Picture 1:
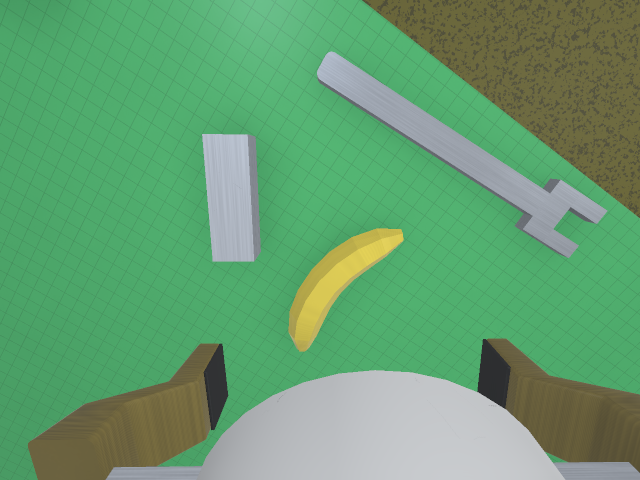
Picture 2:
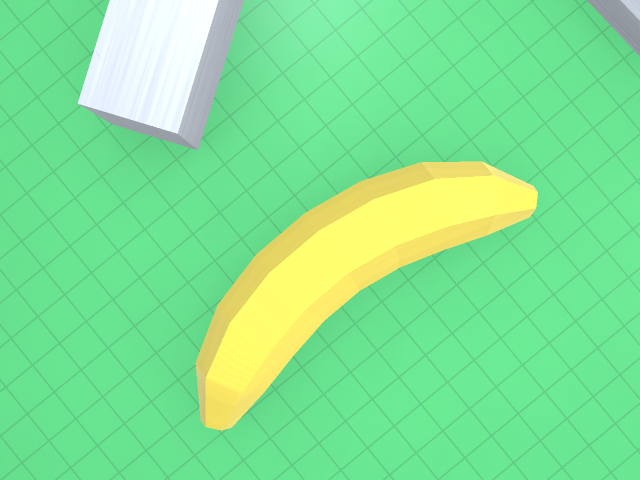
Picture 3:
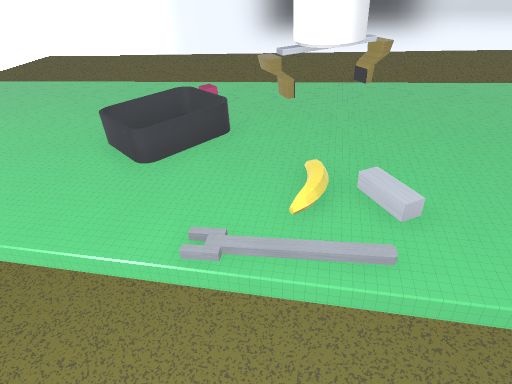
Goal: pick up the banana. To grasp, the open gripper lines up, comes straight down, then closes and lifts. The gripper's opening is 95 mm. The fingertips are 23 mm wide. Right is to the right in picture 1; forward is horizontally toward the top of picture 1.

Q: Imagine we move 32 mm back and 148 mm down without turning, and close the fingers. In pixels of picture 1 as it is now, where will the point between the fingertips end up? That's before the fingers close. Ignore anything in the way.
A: (335, 290)

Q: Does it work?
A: Yes.
